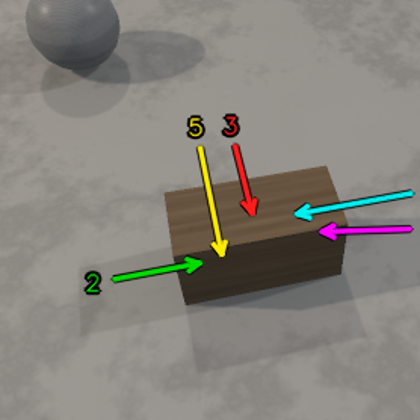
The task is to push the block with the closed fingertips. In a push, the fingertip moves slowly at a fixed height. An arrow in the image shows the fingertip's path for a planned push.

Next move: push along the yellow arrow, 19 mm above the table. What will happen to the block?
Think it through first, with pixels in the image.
The push goes from (200, 147) to (221, 254).
In the image, it goes mostly down.
The center of mass is at (256, 235). Projected to the push's height, it's at (255, 223).
The push's line passes left of the center of mass.
Pushing down, left of the center of mass, turns it counterclockwise.
Answer: It slides, and turns counterclockwise by about 55° (seen from above).
